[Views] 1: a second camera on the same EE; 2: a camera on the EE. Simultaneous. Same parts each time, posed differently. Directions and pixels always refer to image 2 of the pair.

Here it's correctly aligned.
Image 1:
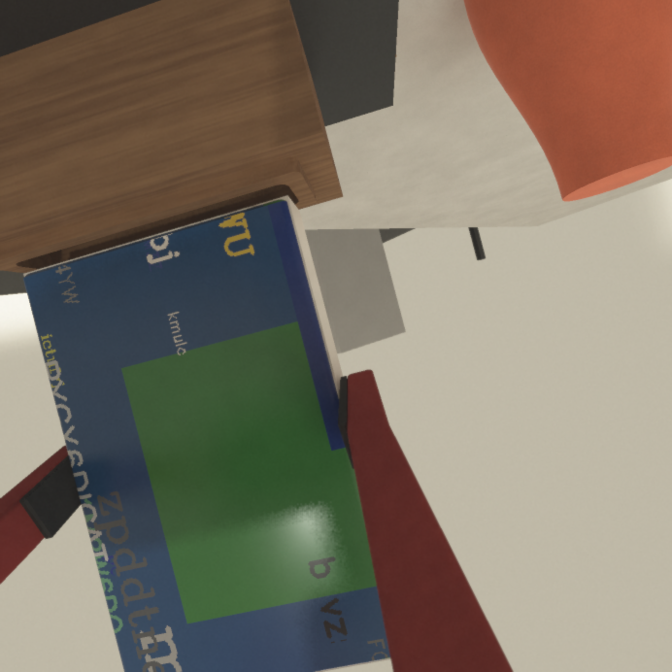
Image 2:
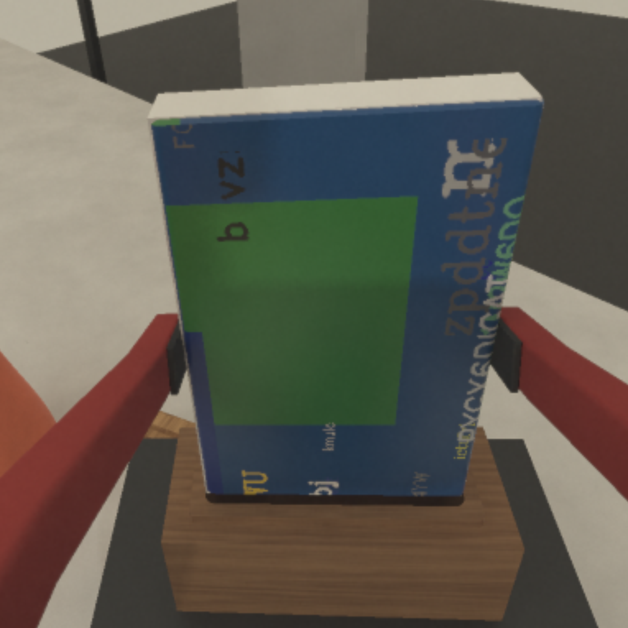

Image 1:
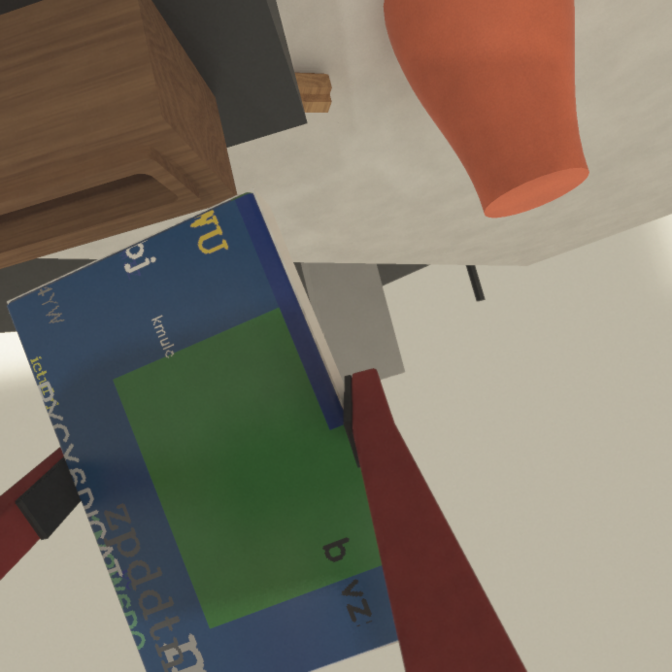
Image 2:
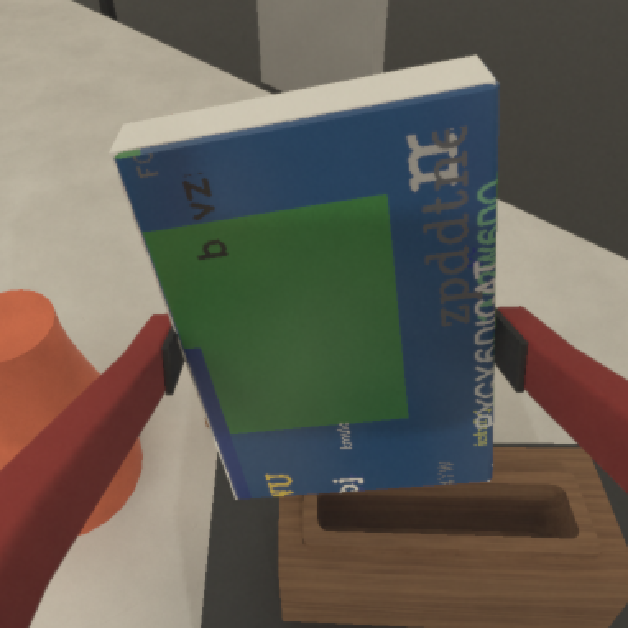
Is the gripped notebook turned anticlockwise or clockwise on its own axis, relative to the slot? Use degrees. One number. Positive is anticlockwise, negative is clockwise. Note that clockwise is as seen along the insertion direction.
0.9
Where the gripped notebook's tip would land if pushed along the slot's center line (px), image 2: (355, 495)

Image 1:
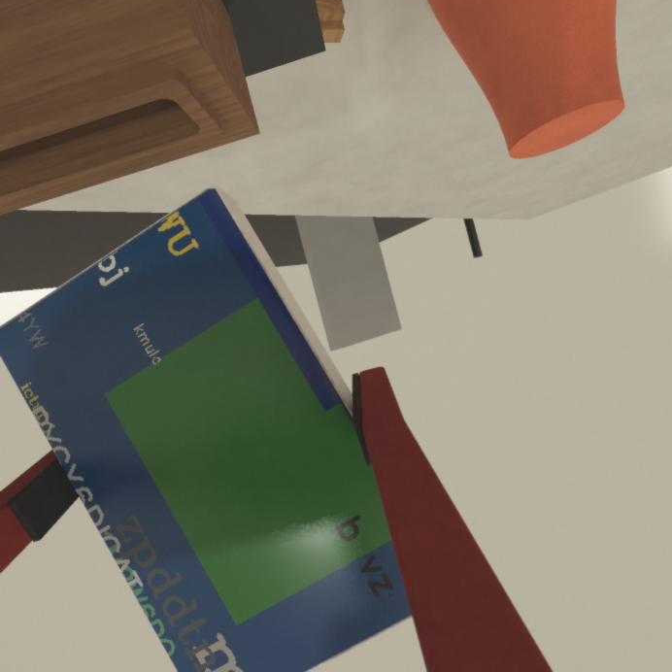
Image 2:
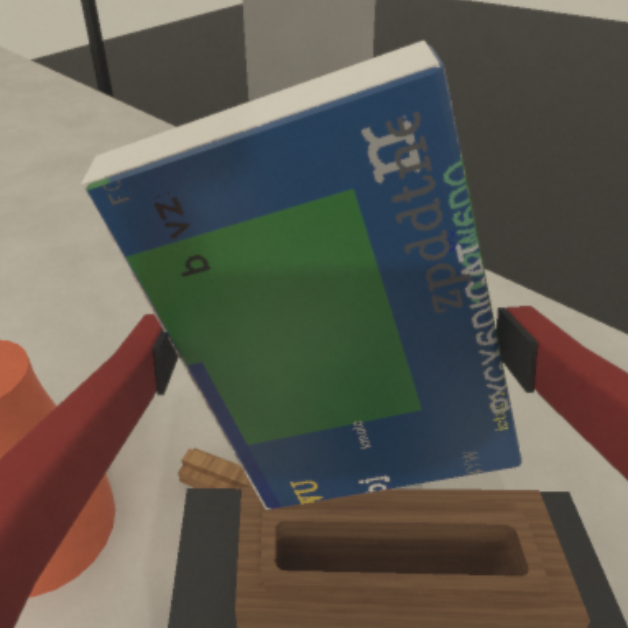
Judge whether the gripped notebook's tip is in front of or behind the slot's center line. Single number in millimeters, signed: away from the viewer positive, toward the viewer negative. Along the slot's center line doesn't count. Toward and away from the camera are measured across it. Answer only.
6
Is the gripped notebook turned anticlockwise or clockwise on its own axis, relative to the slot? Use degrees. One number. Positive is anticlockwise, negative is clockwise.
0.0
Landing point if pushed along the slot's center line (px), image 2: (379, 527)

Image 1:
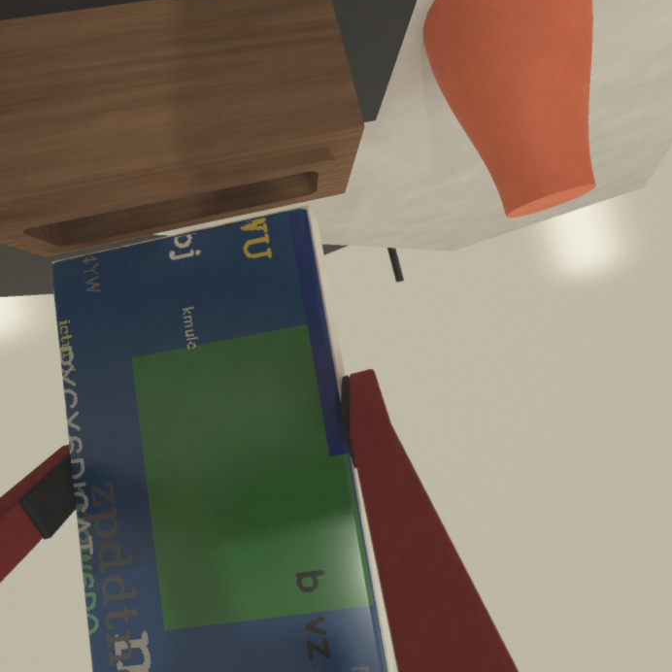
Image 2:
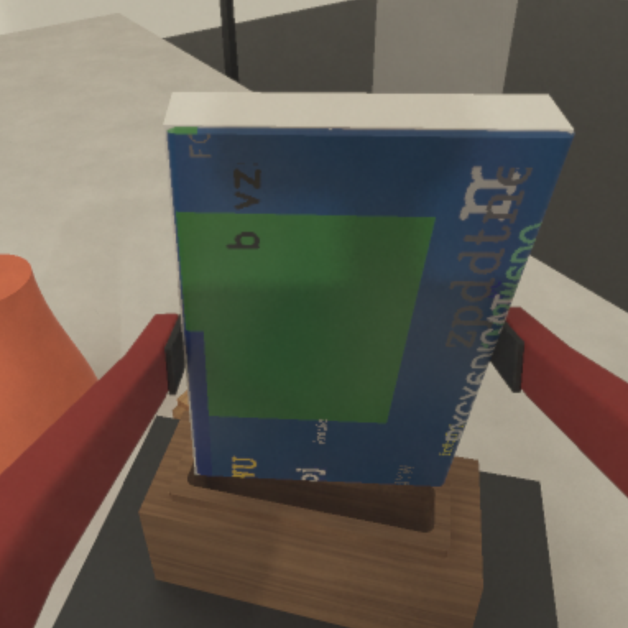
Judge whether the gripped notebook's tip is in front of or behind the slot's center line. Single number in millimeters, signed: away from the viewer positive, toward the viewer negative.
4
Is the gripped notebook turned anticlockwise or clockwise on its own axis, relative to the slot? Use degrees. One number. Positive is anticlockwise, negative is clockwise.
12.4
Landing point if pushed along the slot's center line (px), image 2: (317, 476)
